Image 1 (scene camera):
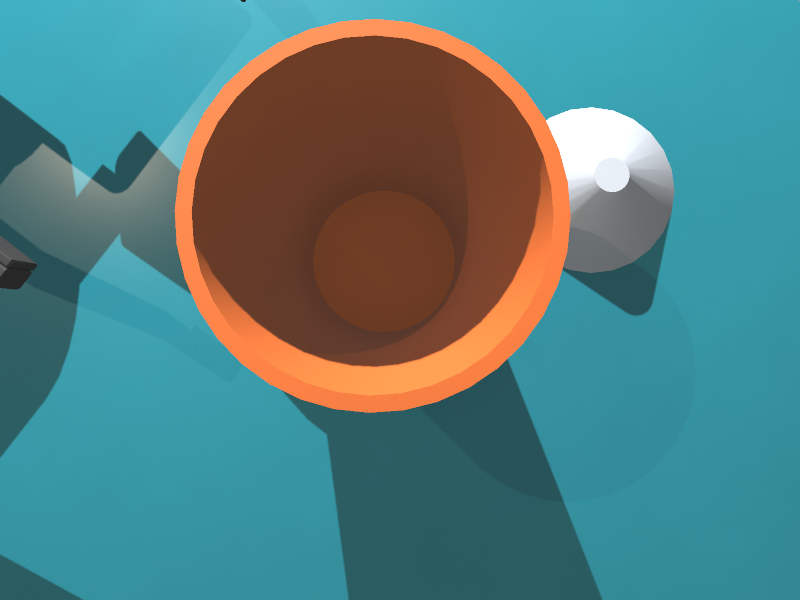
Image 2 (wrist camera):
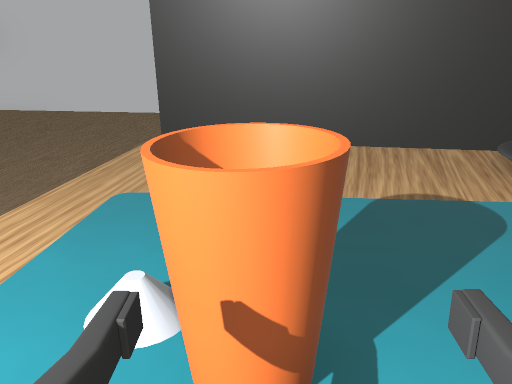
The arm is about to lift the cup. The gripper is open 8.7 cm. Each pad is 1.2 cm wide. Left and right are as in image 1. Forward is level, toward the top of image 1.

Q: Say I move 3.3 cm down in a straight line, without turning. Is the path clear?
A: Yes.
